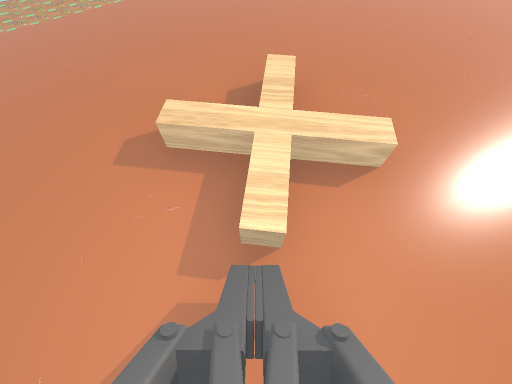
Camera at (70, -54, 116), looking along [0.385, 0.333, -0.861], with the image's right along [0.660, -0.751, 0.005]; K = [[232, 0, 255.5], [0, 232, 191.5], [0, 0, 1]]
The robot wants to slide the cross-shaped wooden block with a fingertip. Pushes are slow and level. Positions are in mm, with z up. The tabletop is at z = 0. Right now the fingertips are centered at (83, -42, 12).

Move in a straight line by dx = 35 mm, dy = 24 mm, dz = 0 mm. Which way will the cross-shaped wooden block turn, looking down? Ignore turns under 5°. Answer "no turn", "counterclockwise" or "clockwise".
no turn
